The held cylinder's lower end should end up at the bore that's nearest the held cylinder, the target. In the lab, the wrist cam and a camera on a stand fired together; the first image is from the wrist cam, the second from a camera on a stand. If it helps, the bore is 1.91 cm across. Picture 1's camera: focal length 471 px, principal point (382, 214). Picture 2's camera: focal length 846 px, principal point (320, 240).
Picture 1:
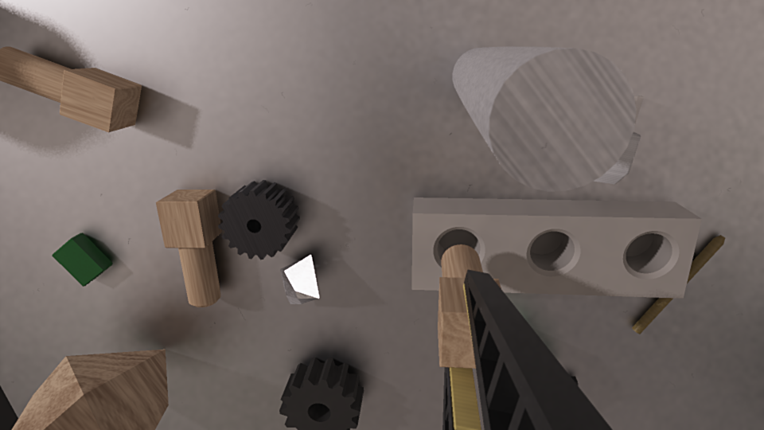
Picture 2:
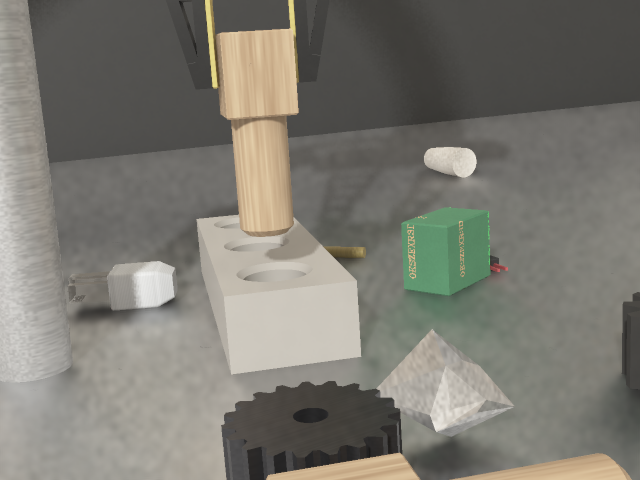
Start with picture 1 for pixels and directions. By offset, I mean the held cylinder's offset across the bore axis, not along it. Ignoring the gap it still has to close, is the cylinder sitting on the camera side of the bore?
Yes

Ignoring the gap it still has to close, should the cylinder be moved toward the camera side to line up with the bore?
No
